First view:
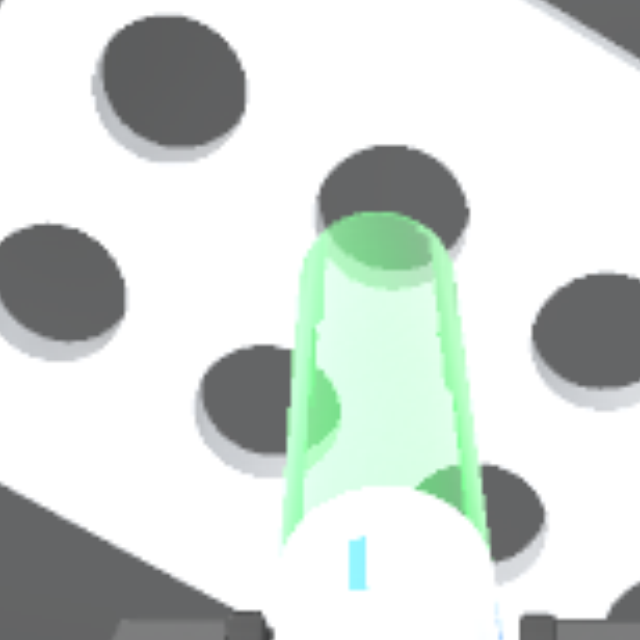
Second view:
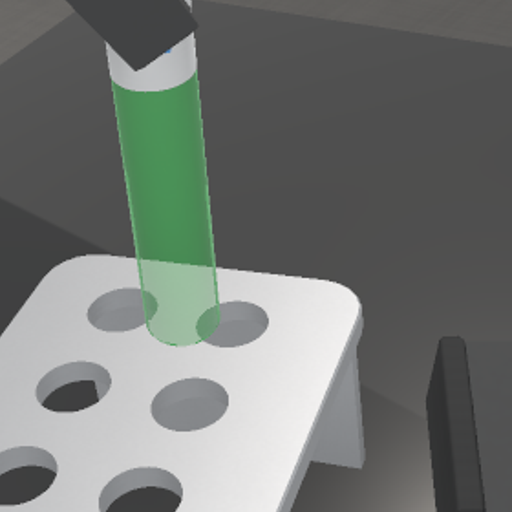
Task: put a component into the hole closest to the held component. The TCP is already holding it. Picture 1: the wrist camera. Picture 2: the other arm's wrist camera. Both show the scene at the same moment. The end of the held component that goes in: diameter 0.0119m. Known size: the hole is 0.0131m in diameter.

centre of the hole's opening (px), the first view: (391,218)
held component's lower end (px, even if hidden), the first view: (377,281)
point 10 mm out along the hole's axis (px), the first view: (383,262)
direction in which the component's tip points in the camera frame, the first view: [-0.08, -0.41, 0.91]
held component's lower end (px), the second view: (183,323)
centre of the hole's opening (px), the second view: (189,404)
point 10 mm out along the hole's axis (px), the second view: (181,358)
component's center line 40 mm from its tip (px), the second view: (158,113)
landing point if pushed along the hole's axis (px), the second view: (197,402)
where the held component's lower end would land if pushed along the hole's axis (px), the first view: (390,204)
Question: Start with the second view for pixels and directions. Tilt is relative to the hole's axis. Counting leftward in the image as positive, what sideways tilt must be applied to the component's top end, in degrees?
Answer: 2.2°
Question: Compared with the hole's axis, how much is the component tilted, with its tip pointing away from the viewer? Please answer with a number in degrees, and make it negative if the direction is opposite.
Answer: +4.2
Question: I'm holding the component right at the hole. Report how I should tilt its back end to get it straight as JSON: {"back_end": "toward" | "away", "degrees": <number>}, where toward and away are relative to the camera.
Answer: {"back_end": "away", "degrees": 4.2}
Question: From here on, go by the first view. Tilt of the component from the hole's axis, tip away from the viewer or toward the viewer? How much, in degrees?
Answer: away, 2.6°
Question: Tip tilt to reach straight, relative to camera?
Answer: 2.6° toward the camera.
